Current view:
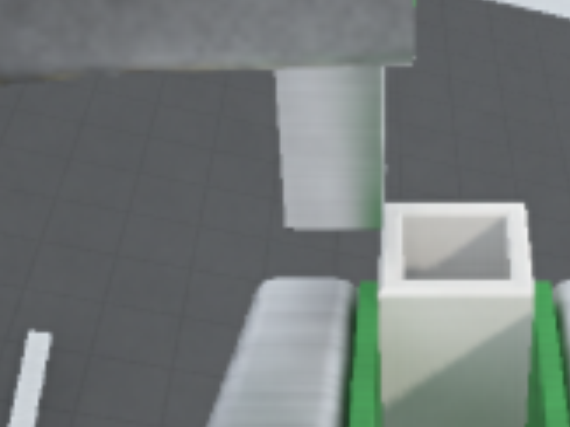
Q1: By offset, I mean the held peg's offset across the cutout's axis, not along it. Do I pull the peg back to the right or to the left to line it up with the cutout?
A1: right
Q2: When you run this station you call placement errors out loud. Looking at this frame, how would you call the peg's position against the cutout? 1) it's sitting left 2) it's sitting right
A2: 1
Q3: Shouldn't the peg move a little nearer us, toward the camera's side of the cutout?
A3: Yes
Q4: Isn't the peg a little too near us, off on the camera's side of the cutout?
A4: No
